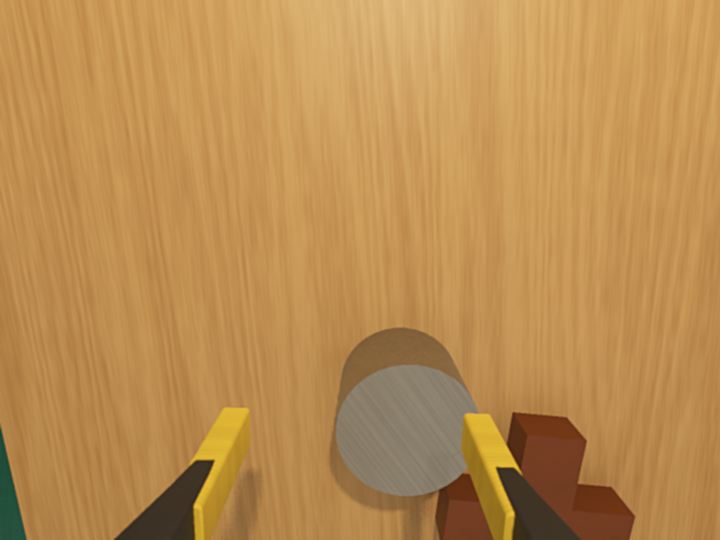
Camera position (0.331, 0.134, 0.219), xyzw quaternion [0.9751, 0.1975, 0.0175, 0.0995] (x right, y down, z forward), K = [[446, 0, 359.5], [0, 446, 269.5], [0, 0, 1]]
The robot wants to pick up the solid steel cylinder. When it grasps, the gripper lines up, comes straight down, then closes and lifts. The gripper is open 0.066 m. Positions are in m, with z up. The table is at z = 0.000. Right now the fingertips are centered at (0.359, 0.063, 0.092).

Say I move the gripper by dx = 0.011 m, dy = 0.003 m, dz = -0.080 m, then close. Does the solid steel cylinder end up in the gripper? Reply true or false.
false

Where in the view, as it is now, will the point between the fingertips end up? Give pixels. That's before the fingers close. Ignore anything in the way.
(381, 341)

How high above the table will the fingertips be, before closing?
0.012 m

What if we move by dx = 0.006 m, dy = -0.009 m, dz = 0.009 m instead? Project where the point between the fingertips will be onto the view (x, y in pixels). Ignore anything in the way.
(361, 479)

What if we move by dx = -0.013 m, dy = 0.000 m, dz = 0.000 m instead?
(317, 414)
